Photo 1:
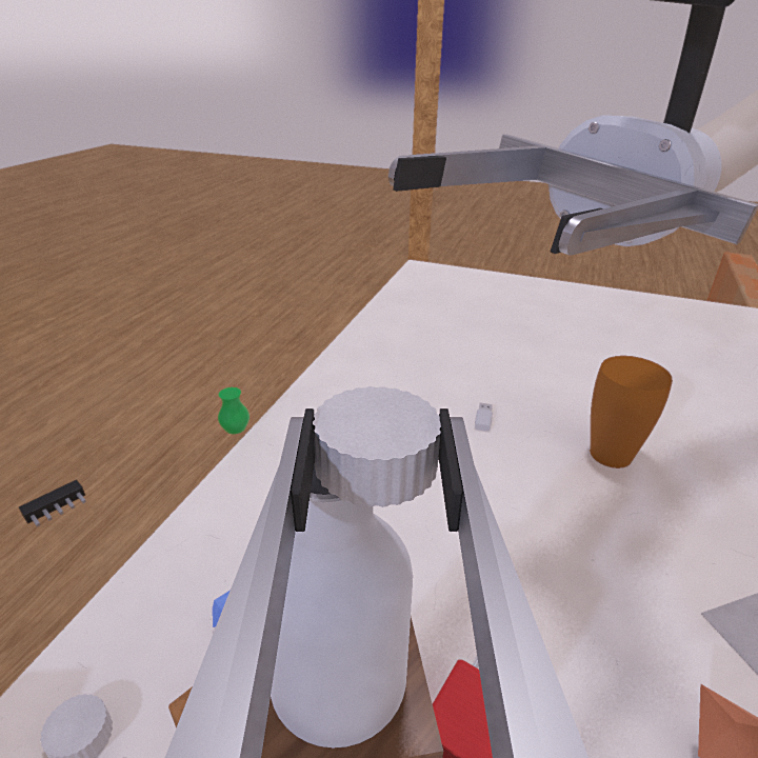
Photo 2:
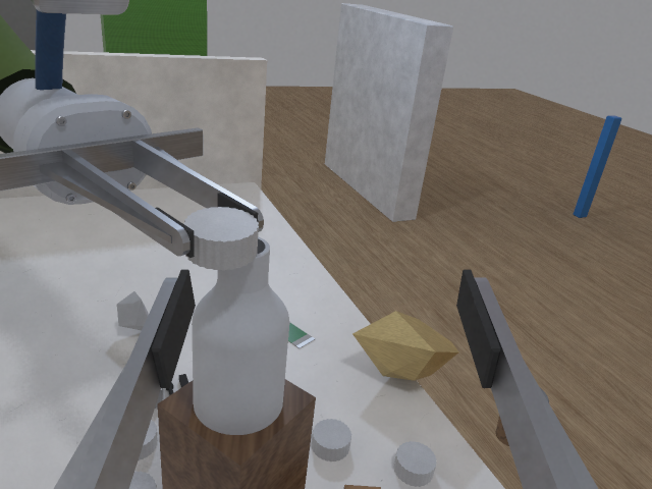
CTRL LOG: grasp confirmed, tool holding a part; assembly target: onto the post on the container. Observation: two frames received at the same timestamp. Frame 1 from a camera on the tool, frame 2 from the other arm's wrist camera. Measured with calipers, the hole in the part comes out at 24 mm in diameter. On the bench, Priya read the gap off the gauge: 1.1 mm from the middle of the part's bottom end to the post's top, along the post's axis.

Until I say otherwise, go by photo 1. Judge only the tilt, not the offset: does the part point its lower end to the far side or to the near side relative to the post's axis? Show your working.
If it were straight, the part would be seen about 49° from end-on
It's seen about 51° from end-on
Its top leans 51 - 49 = 2° to the far side, so its lower end points to the near side
=> near side
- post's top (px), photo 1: (327, 467)
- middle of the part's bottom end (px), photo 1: (376, 464)
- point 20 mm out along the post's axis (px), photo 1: (323, 399)
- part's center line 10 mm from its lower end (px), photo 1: (377, 430)
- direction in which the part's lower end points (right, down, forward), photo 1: [-0.02, 0.86, 0.51]
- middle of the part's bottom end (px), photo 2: (221, 250)
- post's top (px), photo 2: (244, 245)
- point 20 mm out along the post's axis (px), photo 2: (245, 203)
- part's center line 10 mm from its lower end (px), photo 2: (221, 229)
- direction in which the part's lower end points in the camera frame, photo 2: [-0.11, 0.86, 0.50]
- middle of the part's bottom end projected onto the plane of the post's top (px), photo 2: (221, 253)
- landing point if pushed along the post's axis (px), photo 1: (376, 467)
